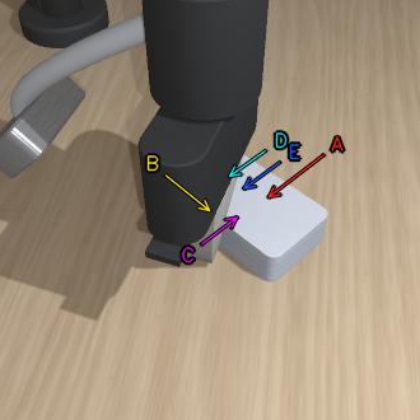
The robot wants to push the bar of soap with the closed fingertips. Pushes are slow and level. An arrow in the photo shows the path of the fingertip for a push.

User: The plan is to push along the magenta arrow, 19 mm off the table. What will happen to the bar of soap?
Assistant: It slides along with almost no turn.
